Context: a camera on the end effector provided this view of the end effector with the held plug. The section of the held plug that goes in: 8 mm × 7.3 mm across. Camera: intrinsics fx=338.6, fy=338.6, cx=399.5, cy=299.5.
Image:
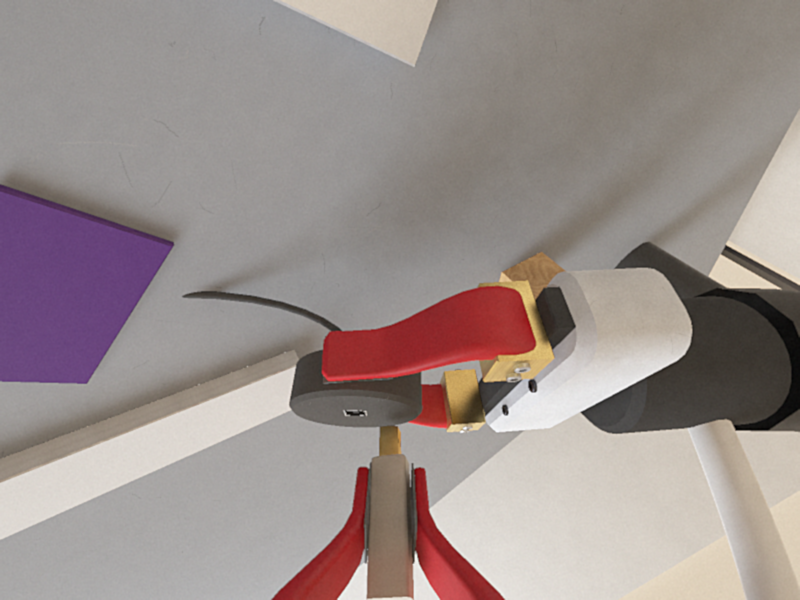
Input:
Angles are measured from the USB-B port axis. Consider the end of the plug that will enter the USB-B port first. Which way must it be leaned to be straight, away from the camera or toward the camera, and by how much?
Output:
Toward the camera, 14°
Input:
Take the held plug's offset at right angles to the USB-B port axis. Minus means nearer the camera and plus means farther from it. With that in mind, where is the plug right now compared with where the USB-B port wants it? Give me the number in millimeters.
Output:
+8.9 mm
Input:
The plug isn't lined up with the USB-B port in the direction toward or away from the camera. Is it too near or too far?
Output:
Too far
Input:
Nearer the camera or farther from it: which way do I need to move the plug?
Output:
Nearer the camera.
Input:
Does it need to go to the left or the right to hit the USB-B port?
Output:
left
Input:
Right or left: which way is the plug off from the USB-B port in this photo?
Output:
It's off to the right.
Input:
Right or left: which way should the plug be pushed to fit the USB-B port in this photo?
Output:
It should be pushed to the left.
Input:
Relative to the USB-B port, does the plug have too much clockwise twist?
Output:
No.
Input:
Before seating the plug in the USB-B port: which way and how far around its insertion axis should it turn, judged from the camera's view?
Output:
clockwise 13°
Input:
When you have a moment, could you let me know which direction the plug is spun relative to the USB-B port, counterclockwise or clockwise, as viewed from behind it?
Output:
Counterclockwise
